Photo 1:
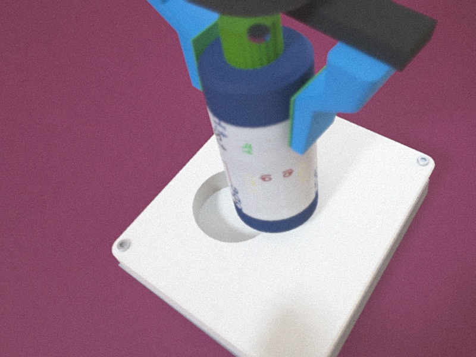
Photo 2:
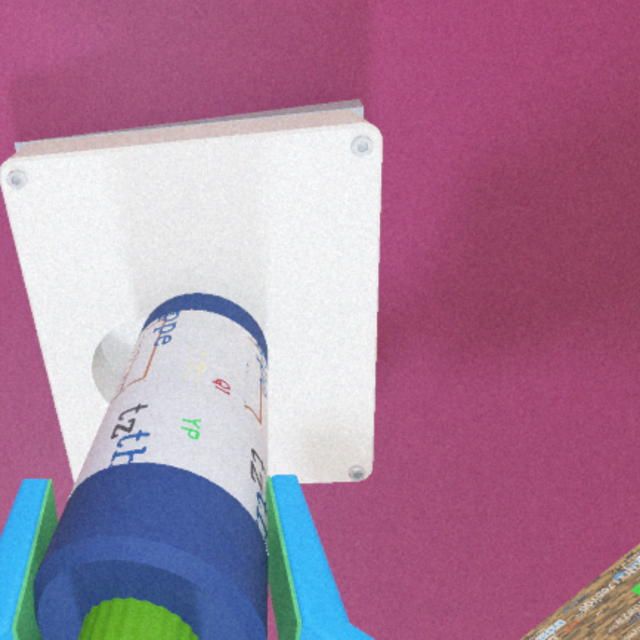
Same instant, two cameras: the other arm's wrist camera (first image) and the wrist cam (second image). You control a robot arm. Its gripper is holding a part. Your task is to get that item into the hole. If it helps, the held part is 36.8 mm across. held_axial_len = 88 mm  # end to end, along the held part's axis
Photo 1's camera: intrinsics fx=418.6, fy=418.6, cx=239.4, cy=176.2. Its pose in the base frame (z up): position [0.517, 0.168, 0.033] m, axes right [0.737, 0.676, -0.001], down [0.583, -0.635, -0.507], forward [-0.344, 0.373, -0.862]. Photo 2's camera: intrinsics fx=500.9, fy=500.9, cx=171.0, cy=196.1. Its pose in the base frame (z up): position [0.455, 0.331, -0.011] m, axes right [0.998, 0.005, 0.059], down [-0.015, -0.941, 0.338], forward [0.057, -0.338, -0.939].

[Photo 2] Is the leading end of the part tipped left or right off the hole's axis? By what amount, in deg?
Right, 8°

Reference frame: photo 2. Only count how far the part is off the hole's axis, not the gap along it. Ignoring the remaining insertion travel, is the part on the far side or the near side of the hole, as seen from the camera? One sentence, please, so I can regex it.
It is on the near side.

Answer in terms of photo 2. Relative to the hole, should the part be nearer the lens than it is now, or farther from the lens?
Farther

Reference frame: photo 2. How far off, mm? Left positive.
-14 mm

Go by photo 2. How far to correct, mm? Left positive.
14 mm

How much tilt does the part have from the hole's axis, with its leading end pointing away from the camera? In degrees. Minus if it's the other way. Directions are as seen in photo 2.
2

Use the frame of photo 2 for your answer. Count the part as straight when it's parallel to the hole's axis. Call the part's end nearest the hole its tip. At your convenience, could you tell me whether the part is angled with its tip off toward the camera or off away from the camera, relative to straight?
Away
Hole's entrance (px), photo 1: (234, 203)
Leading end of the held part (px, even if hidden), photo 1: (276, 200)
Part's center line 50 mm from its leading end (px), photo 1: (263, 114)
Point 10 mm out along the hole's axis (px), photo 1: (232, 191)
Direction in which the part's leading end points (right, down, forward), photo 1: [0.16, 0.65, 0.74]
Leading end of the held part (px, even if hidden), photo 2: (203, 346)
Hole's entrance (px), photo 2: (154, 372)
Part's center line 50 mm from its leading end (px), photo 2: (172, 494)
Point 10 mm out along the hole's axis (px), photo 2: (152, 396)
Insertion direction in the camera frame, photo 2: [0.05, -0.35, 0.94]
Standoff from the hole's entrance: 2 mm
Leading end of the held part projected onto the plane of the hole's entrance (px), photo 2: (203, 341)
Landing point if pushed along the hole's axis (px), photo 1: (276, 203)

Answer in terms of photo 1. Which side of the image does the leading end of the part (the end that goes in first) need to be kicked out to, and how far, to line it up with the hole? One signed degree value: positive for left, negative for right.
3°

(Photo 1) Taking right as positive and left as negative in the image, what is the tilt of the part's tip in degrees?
3°
